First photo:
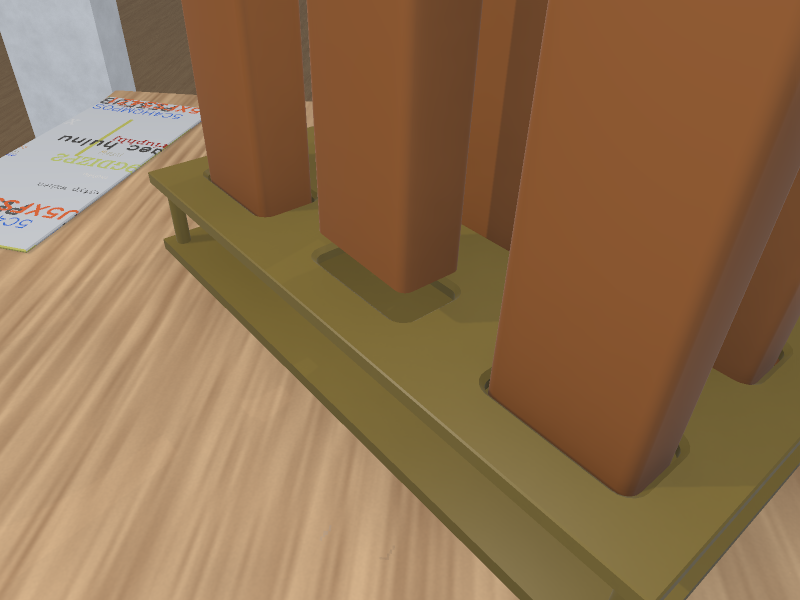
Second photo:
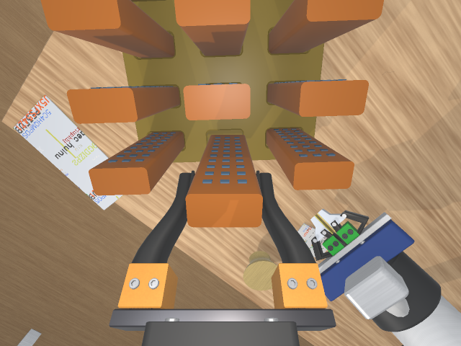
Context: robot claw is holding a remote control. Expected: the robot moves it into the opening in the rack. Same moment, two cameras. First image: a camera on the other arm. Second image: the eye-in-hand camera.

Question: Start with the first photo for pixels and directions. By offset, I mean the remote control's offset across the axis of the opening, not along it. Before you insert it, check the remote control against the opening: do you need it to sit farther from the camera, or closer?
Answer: Farther
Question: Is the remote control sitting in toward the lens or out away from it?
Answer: in
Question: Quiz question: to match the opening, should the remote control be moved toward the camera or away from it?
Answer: Away from it
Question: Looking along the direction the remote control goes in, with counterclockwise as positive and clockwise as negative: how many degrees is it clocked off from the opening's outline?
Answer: -2°
